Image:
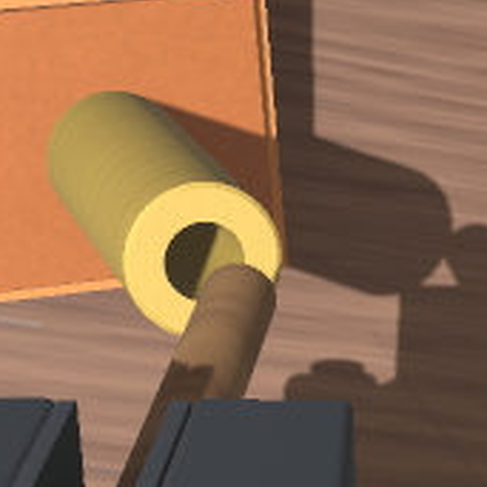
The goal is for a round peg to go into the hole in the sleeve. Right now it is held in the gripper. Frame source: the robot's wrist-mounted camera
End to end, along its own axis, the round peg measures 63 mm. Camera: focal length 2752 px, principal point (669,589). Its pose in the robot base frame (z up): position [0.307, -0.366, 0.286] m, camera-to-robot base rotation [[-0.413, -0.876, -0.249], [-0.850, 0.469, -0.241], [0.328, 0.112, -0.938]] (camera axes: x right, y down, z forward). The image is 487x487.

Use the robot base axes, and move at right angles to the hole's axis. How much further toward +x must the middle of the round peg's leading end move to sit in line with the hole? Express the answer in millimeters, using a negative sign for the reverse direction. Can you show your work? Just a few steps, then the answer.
Move to the right ≈ 0.4 mm, along [-0.36, -0.93, -0.01]
Move toward the bottom of the picture ≈ 1.3 mm, along [-0.91, 0.35, -0.22]
x: 0.4 × -0.36 + 1.3 × -0.91 = -1.3 mm
=> -1.3
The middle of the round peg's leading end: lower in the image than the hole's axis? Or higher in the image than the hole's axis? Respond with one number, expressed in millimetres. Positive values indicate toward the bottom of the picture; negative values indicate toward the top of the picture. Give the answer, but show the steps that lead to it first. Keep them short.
Tip at (240,294), hole at (204,261)
Gap along the axis ≈ 16.6 mm
Pushed straight in, it lands at (198,247)
Its miss has a component of 15.0 px toward the top of the picture
Scale that way ≈ 11.95 px/mm
Offset = 15.0 / 11.95 = 1.3 mm
=> -1.3
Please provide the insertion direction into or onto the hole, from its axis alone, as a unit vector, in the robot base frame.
[0.21, -0.07, -0.97]
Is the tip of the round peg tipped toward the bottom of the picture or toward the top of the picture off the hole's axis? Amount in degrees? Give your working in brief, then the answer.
Tip at (240,294)
20 mm back along its center line: (202,392)
If it were straight, that would be at (299,361)
The difference has a component of 26.0 px toward the bottom of the picture
At about 13.74 px/mm, that's 26.0 / 13.74 = 1.9 mm
Its back end leans asin(1.9 / 20) = 5° that way, so its tip points toward the top of the picture
=> 5 degrees up
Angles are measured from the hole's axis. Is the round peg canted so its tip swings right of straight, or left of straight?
Right
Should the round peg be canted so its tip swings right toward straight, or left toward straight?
Left
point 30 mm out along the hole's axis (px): (285,354)
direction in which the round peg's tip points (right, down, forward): [0.00, -0.44, 0.90]
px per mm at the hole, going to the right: 12.1
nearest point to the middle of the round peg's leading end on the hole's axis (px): (246,310)
